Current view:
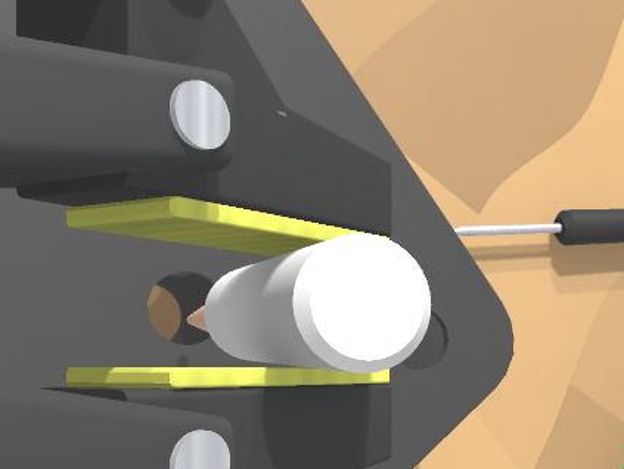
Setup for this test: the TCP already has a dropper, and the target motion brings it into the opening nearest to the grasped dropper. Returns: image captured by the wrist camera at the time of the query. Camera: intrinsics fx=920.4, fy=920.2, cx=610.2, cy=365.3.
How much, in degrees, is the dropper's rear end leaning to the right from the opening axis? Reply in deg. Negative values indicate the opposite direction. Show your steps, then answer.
Tip at [192, 320]
50 mm back along its center line: [260, 313]
If it were straight, that would be at [317, 302]
The difference has a component of 56.2 px to the left
At about 8.97 px/mm, that's 56.2 / 8.97 = 6.3 mm
Its rear end leans asin(6.3 / 50) = 7° that way, so its tip points to the right
Answer: -7
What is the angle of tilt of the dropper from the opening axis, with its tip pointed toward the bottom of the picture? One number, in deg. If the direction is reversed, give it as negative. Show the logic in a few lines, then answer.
Tip at [192, 320]
50 mm back along its center line: [260, 313]
If it were straight, that would be at [317, 302]
The difference has a component of 12.8 px toward the bottom of the picture
At about 9.01 px/mm, that's 12.8 / 9.01 = 1.4 mm
Its rear end leans asin(1.4 / 50) = 2° that way, so its tip points toward the top of the picture
Answer: -2
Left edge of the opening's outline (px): [147, 306]
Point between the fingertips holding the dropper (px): [342, 311]
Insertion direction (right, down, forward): [-0.63, 0.00, 0.77]
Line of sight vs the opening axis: 15°
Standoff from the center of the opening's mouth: 5.0 mm
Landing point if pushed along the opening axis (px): [183, 321]
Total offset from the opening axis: 2.2 mm
